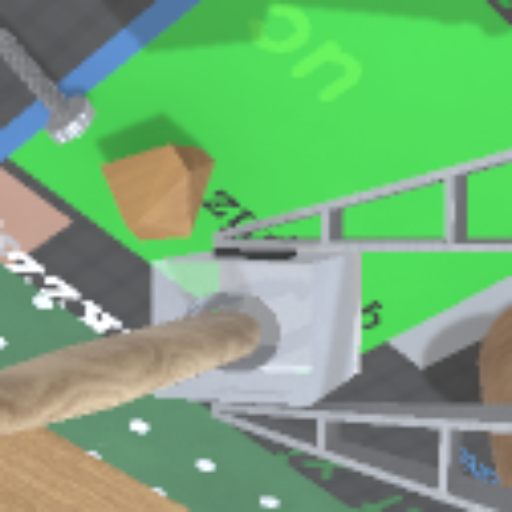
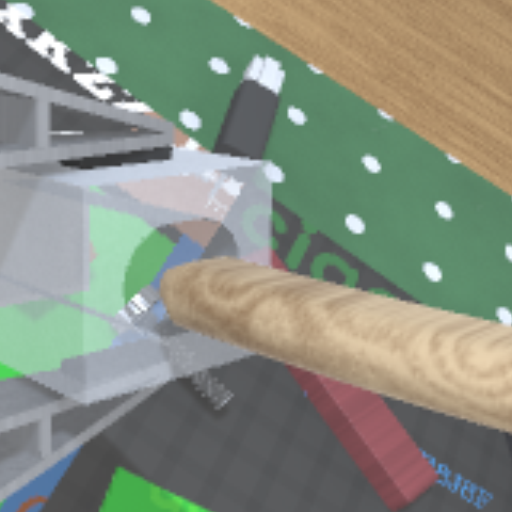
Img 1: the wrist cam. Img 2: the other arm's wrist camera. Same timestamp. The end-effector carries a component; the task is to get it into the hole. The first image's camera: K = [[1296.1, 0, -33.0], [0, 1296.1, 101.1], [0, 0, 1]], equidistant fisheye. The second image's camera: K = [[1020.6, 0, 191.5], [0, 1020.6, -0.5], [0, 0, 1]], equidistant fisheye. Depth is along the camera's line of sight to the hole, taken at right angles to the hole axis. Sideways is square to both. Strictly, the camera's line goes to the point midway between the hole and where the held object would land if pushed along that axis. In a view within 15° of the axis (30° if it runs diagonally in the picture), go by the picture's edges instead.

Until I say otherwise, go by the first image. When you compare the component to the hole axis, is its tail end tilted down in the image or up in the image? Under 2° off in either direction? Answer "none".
none
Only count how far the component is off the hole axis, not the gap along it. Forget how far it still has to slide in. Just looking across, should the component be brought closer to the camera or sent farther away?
farther away
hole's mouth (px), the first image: (230,332)
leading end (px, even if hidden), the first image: (234,331)
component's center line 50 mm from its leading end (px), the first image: (124,366)
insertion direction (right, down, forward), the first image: [0.49, 0.05, 0.87]
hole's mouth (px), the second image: (184,278)
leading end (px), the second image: (182,284)
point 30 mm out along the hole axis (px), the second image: (392,334)
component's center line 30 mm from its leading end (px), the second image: (392,346)
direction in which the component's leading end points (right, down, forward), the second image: [-0.68, -0.02, 0.73]
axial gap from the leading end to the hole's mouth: 1 mm
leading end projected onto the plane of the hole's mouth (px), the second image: (177,282)
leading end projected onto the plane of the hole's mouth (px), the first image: (235,330)
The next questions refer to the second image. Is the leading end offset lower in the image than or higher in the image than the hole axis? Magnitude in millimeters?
lower, 1 mm
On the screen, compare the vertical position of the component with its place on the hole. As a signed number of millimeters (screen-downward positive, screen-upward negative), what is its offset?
+1 mm
